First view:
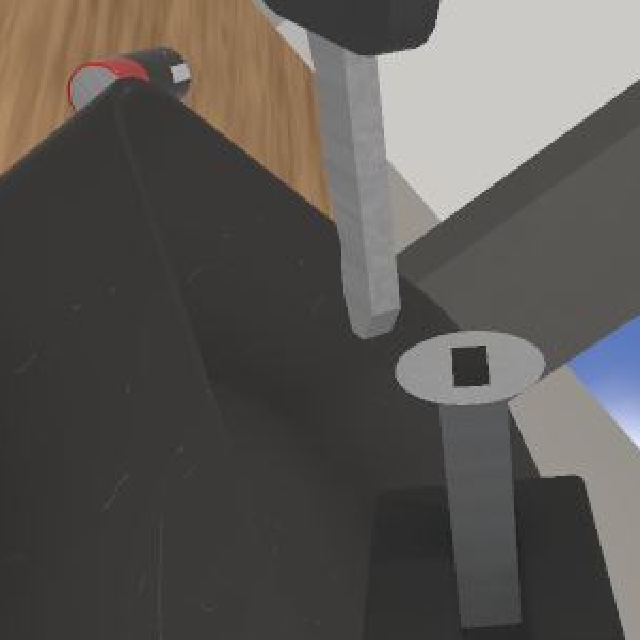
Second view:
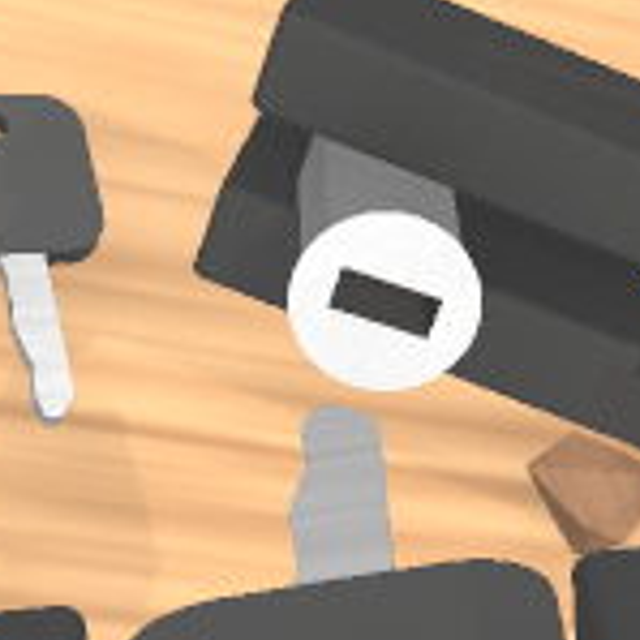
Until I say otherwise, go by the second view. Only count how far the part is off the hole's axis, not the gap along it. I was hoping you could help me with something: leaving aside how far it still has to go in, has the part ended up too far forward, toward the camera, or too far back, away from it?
back
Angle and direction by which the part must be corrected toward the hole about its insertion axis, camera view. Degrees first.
29.0° clockwise
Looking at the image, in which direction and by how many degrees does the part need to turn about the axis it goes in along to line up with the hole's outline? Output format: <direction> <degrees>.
clockwise 29.0
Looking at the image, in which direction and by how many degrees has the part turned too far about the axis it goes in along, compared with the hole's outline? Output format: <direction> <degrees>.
counterclockwise 29.0
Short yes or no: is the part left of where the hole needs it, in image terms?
Yes
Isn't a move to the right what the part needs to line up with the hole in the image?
Yes
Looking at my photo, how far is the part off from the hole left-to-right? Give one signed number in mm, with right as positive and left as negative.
-4.0 mm
